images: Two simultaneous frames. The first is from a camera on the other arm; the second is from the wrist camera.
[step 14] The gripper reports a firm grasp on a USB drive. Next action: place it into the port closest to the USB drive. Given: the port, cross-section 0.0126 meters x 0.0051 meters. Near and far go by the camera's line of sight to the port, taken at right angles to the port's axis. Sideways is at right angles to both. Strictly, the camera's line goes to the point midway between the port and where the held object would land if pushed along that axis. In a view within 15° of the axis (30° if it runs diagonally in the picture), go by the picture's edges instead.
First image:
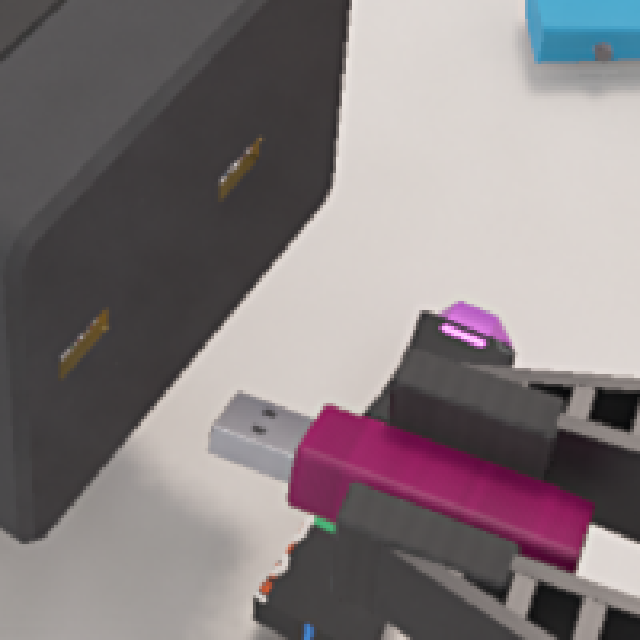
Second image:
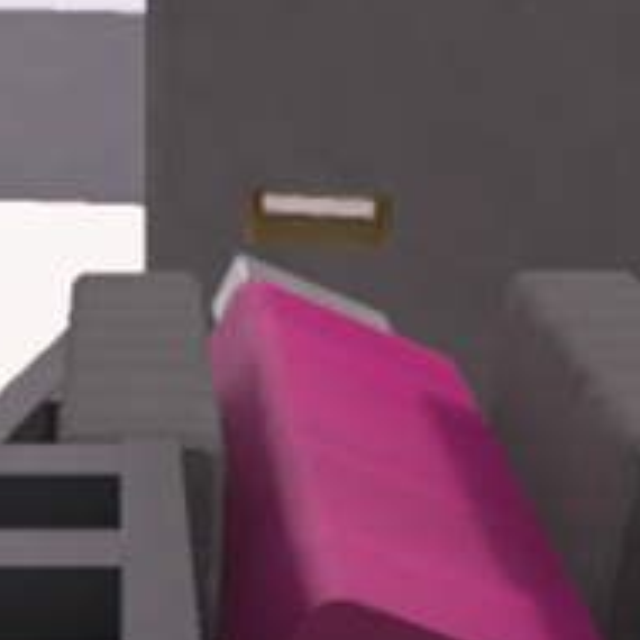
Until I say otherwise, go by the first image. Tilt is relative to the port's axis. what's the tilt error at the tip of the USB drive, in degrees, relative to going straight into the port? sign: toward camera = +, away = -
+5.3°

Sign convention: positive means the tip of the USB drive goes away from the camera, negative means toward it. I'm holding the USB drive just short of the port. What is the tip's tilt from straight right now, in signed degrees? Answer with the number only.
-5.3

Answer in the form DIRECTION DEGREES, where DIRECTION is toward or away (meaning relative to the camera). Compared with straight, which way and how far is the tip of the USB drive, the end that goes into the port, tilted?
toward 5.3

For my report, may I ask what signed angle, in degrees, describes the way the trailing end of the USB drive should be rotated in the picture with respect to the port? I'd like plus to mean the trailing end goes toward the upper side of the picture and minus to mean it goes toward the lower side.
-9.4°

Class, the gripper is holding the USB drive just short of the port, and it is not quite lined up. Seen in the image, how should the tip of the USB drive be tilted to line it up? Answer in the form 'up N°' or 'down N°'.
up 9.4°

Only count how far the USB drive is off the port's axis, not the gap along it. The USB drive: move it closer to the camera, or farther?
Farther

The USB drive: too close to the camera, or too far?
Too close
